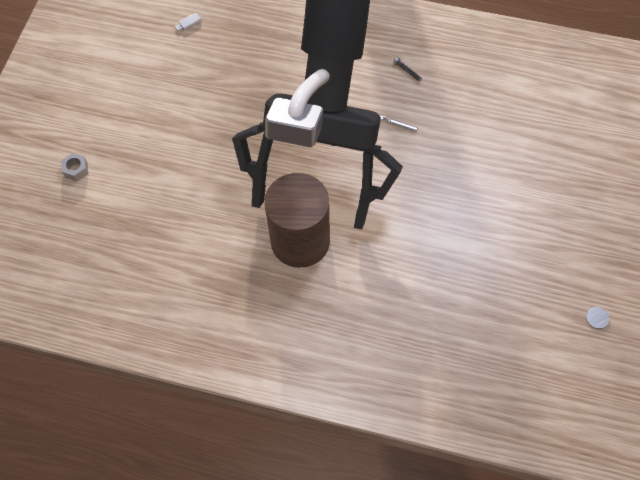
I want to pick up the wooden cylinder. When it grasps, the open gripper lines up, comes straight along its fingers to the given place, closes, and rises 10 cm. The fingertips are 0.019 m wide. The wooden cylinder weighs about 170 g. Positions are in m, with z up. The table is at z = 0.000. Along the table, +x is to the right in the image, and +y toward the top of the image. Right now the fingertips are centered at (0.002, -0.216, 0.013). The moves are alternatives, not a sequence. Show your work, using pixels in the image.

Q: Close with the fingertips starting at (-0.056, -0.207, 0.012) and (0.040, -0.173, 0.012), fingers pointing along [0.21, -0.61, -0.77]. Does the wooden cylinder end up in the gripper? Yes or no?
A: Open fingertips: (253, 208) and (343, 180)
Their height above the table: 0.012 m
Way in: clear.
Between the pads: nothing. They close 0.012 m to the side of it.
Answer: No

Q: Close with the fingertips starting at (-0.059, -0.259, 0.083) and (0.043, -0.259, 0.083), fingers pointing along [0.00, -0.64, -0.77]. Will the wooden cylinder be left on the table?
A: Open fingertips: (243, 221) and (348, 220)
Their height above the table: 0.083 m
Way in: clear.
The fingers overlap it by 0.014 m from their tips.
Width at the pads: 0.062 m
Once gripped, the pads press on it about 5° from head-on.
Weight: about 170 g
Center of mass: (298, 221)
The pads can hold that.
Answer: No

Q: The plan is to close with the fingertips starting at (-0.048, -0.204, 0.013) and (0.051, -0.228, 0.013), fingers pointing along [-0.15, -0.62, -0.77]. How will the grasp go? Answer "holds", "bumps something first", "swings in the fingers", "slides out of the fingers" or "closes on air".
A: Open fingertips: (261, 205) and (355, 224)
Their height above the table: 0.013 m
Way in: clear.
The fingers overlap it by 0.021 m from their tips.
They meet a corner or a slope.
That's too steep for friction to hold.
Answer: slides out of the fingers
